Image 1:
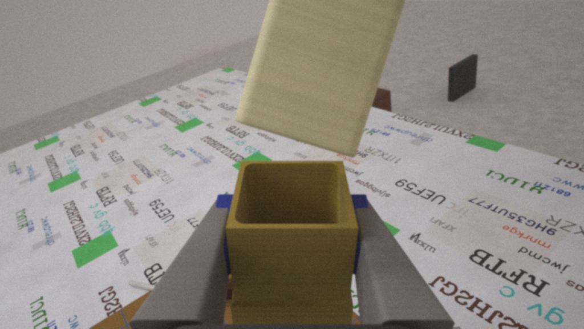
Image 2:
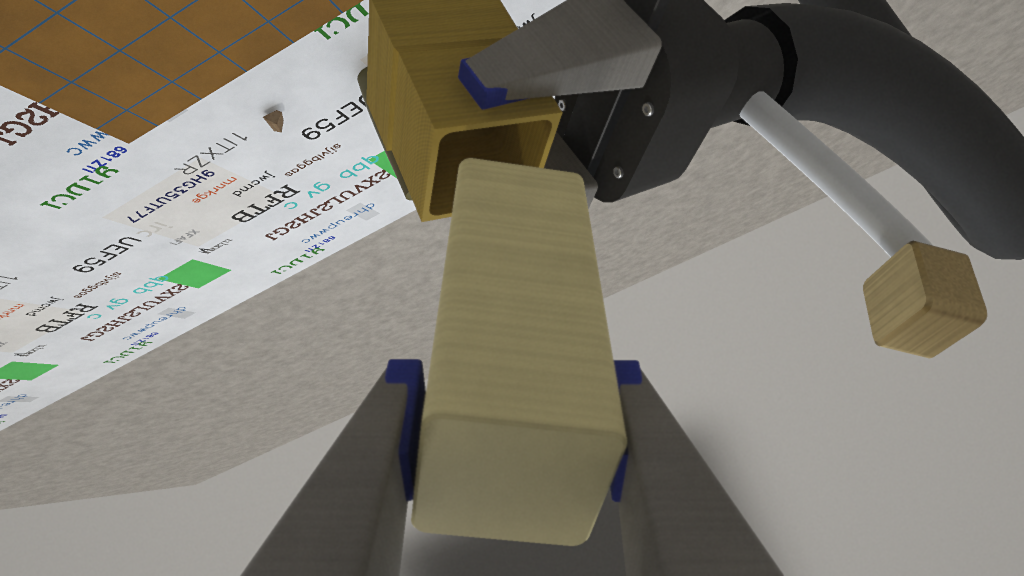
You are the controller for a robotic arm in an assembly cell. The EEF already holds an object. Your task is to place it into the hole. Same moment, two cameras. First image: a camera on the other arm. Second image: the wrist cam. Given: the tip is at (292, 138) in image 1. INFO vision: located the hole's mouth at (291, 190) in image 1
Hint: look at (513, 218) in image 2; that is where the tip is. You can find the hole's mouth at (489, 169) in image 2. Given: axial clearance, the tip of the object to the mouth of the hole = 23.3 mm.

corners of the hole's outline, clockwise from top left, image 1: (245, 163), (338, 163), (350, 223), (233, 223)
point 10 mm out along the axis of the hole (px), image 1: (291, 169)
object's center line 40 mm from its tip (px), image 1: (324, 33)
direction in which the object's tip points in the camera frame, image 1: [-0.29, 0.95, 0.08]
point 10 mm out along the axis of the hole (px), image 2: (499, 190)
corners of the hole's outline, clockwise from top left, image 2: (440, 133), (554, 118), (528, 198), (428, 217)
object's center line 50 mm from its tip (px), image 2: (513, 311)
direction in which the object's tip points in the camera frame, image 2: [0.00, -0.61, 0.79]
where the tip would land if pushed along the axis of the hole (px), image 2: (489, 169)
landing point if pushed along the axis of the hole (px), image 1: (292, 190)

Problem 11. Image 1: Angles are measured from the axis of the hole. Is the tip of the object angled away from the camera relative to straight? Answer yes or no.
no

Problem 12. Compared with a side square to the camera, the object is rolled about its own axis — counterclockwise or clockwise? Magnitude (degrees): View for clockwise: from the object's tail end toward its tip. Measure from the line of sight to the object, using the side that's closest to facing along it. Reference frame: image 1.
counterclockwise, 4°

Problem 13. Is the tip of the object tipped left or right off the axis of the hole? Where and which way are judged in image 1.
left

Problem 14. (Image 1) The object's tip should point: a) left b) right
b

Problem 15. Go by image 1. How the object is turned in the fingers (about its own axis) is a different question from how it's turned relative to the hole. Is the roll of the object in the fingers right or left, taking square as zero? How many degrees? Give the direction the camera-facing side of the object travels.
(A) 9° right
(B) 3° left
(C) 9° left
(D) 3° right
C
